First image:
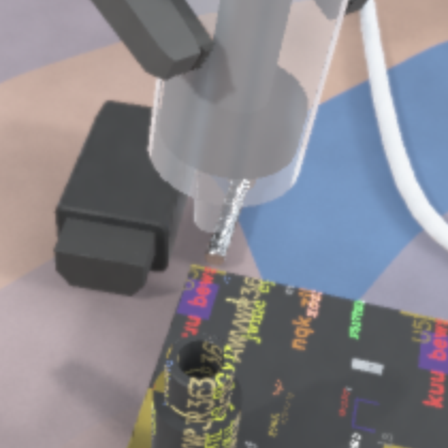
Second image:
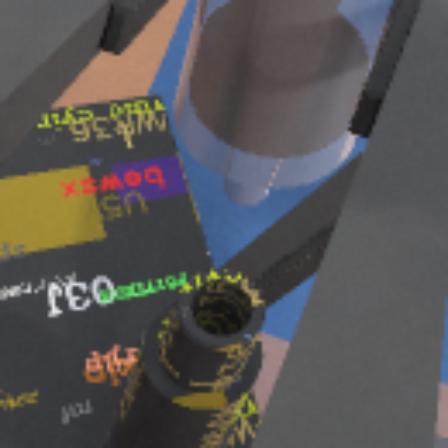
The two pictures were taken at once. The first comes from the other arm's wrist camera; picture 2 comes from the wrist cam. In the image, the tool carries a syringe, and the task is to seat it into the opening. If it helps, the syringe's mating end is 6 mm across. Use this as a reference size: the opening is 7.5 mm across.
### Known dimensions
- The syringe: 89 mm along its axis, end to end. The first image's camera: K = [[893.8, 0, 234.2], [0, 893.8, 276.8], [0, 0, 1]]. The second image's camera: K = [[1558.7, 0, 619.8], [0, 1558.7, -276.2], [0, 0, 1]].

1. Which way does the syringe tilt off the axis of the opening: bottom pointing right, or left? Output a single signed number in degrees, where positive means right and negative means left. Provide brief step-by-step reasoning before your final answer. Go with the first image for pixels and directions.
Bottom at (211, 220)
30 mm back along its center line: (250, 28)
If it were straight, that would be at (228, 28)
The difference has a component of 21.7 px right
At about 8.95 px/mm, that's 21.7 / 8.95 = 2.4 mm
Its rear end leans asin(2.4 / 30) = 5° that way, so its bottom points left
=> -5

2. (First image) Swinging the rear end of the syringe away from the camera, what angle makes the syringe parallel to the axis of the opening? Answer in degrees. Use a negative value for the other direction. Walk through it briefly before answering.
Bottom at (211, 220)
30 mm back along its center line: (250, 28)
If it were straight, that would be at (228, 28)
The difference has a component of 2.4 px farther from the camera
At about 4.95 px/mm, that's 2.4 / 4.95 = 0.5 mm
Its rear end leans asin(0.5 / 30) = 1° that way, so its bottom points closer to the camera
=> -1

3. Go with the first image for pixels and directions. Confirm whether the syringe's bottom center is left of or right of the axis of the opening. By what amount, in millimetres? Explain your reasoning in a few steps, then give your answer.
Bottom at (211, 220), opening at (200, 359)
Gap along the axis ≈ 26.3 mm
Pushed straight in, it lands at (200, 339)
Its miss has a component of 1.9 px left
Scale that way ≈ 6.39 px/mm
Offset = 1.9 / 6.39 = 0.3 mm
=> 0.3 mm left

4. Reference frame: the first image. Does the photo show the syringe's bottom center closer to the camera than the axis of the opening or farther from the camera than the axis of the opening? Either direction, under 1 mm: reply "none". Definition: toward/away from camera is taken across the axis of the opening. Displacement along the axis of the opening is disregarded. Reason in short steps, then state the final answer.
The first image: bottom at (211, 220), opening at (200, 359)
The second image: bottom at (246, 188), opening at (221, 307)
Let g be the gap along the axis, d the offset away from the first image's camera, and s the offset to the right in the first image
s ≈ -0.3 mm
In the first image it looks 18.9 mm out along the axis: 0.6 g + 0.8 d = 18.9
In the second image it looks 12.1 mm out along the axis: 0.56 g - 0.6 d + 0.58 s = 12.1
Solving: g = 26.2 mm, d = 4.0 mm
=> Farther
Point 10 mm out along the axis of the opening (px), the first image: (204, 318)
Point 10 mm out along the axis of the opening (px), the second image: (241, 259)
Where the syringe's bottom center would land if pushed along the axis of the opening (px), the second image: (192, 321)
